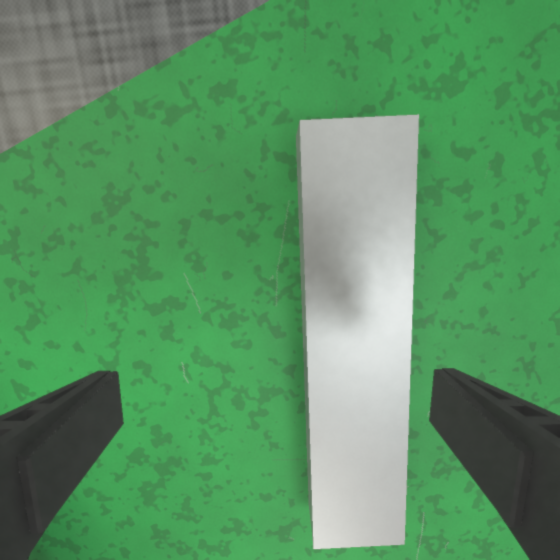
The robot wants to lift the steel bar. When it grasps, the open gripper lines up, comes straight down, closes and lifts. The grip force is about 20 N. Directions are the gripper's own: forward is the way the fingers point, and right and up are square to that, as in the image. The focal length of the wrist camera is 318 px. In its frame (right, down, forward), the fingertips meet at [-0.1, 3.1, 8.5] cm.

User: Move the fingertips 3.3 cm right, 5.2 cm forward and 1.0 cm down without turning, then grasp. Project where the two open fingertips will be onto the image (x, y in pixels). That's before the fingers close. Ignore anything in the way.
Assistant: [256, 351] and [446, 350]

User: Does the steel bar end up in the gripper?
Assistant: Yes.
